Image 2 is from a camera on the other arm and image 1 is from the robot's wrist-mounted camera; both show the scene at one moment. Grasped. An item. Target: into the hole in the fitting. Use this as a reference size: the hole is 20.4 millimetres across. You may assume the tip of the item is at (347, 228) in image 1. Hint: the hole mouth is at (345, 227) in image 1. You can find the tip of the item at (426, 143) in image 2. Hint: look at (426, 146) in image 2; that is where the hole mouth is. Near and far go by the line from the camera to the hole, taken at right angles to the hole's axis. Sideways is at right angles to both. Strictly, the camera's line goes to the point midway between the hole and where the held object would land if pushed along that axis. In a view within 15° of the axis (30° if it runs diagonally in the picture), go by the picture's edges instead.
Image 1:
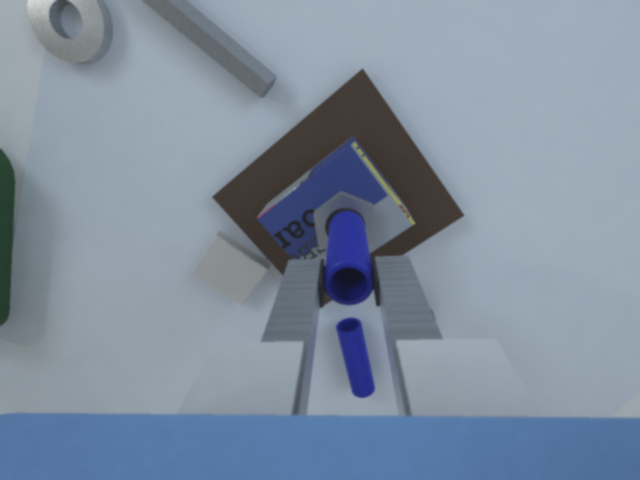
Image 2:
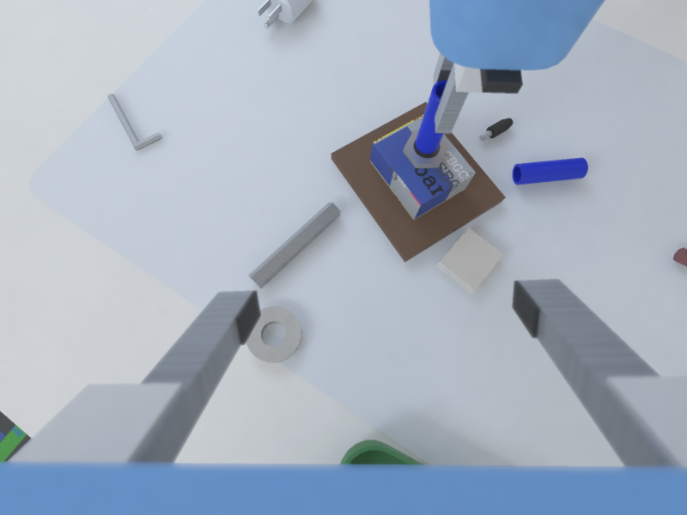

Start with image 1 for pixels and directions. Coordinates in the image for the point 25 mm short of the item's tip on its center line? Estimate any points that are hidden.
(347, 248)

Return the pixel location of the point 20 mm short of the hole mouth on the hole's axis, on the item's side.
(345, 242)

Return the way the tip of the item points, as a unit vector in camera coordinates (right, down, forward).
[0.08, -0.36, 0.93]

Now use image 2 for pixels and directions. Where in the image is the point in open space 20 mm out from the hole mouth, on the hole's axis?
(432, 130)

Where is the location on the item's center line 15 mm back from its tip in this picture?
(431, 131)

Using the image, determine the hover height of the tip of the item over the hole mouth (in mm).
2.5

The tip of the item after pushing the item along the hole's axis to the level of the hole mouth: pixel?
(426, 145)

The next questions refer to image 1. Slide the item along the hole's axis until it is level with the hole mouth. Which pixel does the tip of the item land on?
(347, 226)
